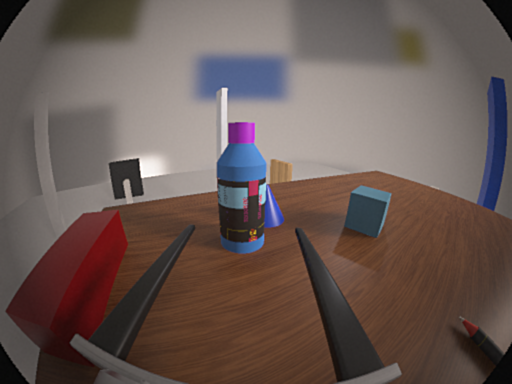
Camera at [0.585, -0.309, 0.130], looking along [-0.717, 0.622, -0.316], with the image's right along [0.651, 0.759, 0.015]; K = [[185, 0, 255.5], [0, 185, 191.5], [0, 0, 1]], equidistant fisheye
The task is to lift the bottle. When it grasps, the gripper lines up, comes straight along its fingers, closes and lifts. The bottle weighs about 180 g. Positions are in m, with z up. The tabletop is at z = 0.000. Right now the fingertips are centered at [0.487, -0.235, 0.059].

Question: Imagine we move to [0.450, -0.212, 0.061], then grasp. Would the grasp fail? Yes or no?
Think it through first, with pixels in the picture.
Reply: Open fingertips: [201, 203] and [279, 205]
Their height above the table: 0.061 m
Way in: clear.
Between the pads: nothing. They close 0.003 m short of it.
Answer: Yes
